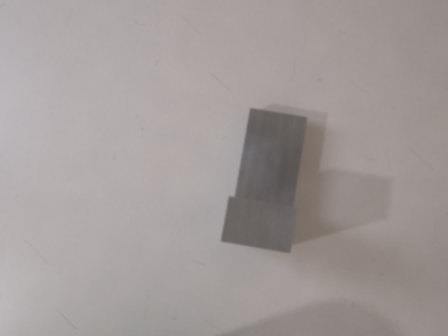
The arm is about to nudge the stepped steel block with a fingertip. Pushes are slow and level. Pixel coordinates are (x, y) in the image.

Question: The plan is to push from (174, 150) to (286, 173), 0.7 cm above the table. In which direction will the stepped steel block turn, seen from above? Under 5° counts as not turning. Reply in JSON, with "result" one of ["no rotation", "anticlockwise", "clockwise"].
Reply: {"result": "clockwise"}
